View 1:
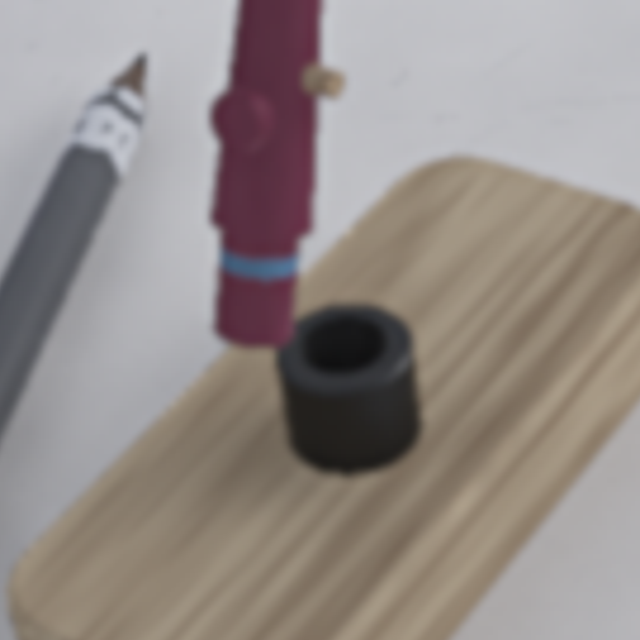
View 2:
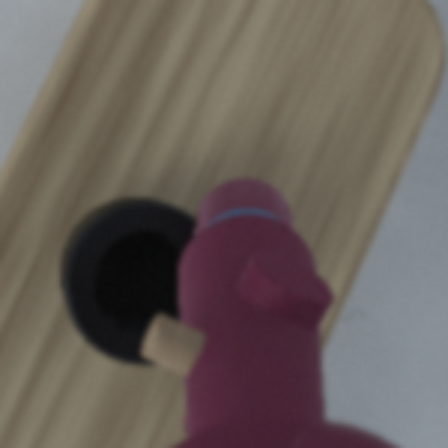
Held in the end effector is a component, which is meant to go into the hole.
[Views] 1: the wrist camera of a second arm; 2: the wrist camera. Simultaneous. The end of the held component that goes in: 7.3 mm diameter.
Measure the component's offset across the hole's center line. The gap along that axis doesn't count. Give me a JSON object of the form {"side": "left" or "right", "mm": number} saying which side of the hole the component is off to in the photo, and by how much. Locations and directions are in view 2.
{"side": "right", "mm": 6.9}
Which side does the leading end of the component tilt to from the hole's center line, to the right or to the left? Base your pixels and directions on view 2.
Right
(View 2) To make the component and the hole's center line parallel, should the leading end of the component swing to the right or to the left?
Left
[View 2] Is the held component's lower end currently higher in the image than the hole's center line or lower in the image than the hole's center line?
Higher
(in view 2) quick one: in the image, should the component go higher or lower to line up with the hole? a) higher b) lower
b
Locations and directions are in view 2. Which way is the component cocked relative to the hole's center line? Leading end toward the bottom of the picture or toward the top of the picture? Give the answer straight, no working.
Up
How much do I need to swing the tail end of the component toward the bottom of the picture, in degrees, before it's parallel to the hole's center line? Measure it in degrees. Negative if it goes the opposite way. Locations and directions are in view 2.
-19
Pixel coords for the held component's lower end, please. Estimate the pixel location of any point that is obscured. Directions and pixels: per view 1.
(252, 333)
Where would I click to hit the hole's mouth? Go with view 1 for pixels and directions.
(343, 345)
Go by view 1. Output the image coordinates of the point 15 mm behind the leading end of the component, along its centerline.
(265, 173)
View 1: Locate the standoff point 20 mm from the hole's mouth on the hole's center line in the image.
(319, 169)
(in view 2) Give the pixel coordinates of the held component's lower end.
(244, 221)
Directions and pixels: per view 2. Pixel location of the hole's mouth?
(145, 283)
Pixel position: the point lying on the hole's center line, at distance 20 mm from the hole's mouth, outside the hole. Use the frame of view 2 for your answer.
(176, 313)
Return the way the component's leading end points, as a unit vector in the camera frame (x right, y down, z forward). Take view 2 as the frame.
[0.01, -0.22, 0.97]
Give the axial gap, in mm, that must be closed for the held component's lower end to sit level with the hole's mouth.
5.6 mm
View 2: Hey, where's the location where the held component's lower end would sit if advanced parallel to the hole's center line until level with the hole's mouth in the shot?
(232, 218)
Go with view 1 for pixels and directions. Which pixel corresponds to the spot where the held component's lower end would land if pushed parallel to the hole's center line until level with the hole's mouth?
(260, 380)
